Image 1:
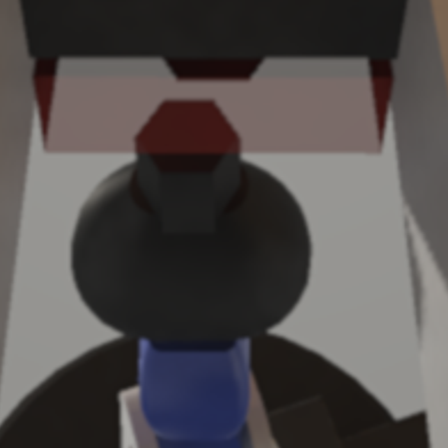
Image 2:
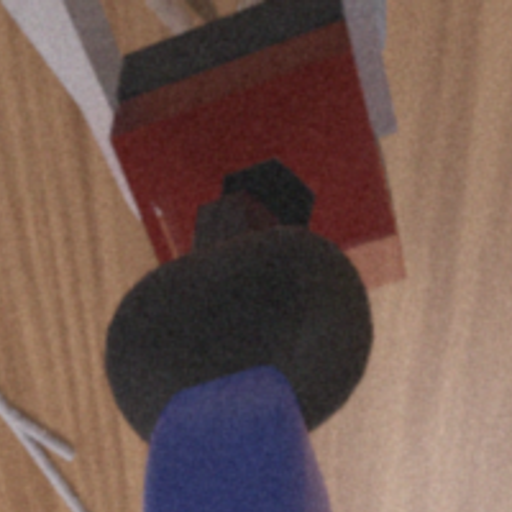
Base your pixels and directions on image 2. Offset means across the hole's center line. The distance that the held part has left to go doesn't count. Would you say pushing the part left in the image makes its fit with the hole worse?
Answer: Yes
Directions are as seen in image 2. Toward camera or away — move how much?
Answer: 2.0 mm away from the camera.
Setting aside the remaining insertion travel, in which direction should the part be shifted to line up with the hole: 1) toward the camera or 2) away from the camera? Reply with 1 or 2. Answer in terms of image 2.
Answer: 2
